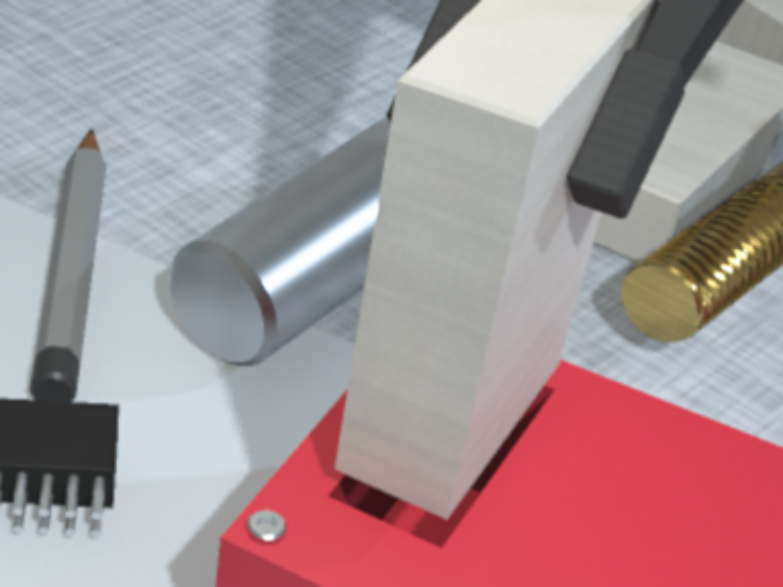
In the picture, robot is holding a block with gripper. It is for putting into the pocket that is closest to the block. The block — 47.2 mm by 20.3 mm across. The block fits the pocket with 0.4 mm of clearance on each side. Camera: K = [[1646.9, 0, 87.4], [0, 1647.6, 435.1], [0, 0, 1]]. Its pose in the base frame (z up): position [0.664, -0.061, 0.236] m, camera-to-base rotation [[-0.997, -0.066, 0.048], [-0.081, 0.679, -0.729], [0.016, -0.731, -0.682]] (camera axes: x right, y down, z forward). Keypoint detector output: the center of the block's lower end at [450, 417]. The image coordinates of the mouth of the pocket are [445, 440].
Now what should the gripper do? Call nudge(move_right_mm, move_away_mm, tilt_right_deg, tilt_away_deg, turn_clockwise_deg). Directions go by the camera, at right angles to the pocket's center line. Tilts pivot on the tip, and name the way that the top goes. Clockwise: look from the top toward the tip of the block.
nudge(0.0, 0.0, 0, 0, 0)
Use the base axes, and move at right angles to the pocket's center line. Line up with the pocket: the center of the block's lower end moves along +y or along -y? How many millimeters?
0.0 mm
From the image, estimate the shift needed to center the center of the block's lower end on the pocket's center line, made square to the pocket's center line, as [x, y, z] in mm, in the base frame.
[0.0, 0.0, 0.0]
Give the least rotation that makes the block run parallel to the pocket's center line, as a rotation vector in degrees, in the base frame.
[0, 0, 0]
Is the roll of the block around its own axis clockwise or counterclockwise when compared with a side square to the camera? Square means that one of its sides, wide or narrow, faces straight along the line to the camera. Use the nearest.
clockwise
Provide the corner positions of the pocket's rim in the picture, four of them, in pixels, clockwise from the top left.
[448, 346], [555, 389], [441, 548], [327, 496]
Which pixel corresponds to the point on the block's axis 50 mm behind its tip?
[505, 173]
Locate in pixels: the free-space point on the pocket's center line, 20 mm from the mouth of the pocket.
[465, 353]
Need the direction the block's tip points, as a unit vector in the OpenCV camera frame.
[-0.01, 0.73, 0.68]
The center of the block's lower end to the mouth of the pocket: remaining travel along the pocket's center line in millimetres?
5.5 mm
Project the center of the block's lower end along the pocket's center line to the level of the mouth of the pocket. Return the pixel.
[445, 440]
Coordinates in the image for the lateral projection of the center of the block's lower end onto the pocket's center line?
[450, 417]
